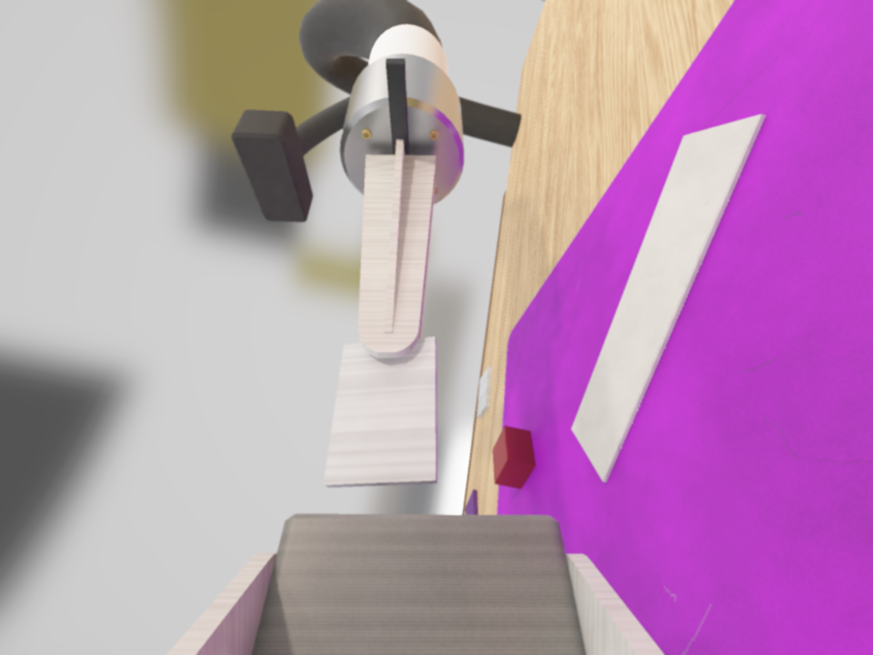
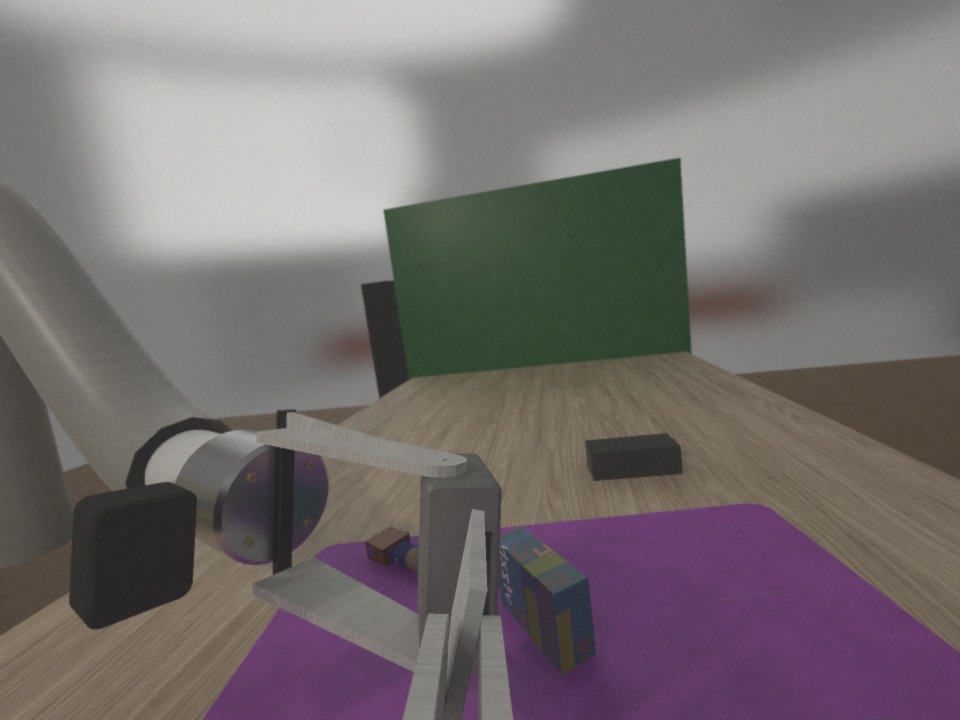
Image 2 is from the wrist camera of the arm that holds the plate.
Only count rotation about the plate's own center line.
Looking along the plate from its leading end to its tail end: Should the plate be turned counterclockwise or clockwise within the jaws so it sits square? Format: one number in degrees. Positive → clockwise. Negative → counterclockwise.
9
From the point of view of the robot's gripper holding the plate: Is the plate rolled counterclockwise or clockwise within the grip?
Clockwise
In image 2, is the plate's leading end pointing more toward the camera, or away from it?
Away
